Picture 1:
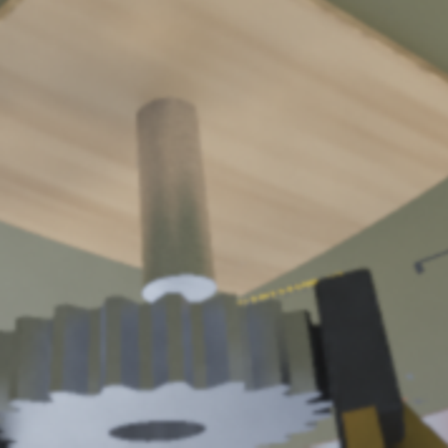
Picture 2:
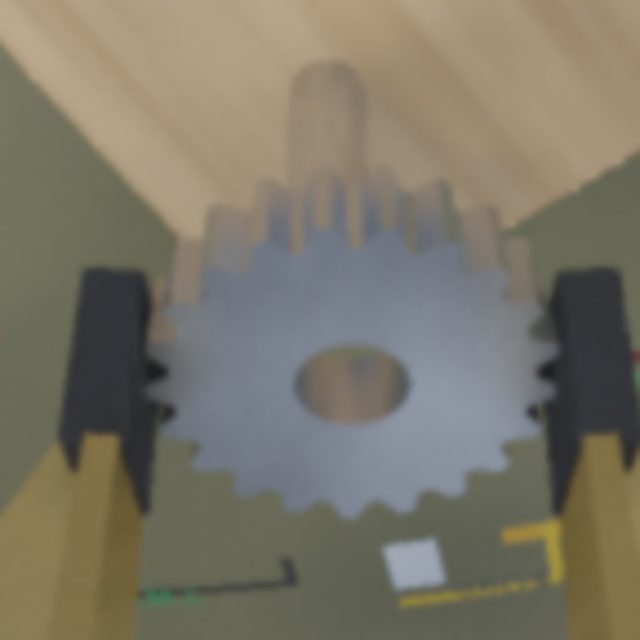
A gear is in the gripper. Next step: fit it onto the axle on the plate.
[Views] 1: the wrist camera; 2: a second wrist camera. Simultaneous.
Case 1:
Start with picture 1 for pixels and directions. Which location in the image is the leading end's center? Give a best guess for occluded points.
[155, 355]
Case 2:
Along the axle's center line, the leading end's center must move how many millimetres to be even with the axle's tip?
9.9 mm
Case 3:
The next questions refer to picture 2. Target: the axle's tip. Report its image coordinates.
[324, 234]
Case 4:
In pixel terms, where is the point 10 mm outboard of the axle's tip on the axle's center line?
[323, 294]
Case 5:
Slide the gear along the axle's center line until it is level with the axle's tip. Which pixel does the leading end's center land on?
[350, 259]
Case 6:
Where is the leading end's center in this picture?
[350, 319]
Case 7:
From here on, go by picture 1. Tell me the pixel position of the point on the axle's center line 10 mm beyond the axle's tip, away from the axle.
[183, 361]
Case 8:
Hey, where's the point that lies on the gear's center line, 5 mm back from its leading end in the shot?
[156, 394]
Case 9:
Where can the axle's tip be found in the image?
[179, 291]
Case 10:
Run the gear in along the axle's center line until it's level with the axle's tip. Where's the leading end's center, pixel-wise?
[153, 284]
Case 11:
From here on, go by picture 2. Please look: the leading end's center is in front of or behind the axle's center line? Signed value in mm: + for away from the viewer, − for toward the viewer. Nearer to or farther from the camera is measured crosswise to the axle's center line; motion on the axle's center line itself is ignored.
3.4
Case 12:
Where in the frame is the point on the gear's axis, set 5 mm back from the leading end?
[351, 352]
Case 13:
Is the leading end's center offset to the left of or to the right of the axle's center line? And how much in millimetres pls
right, 2.6 mm
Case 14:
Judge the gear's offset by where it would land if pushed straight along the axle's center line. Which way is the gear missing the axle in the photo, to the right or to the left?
It's missing it to the right.
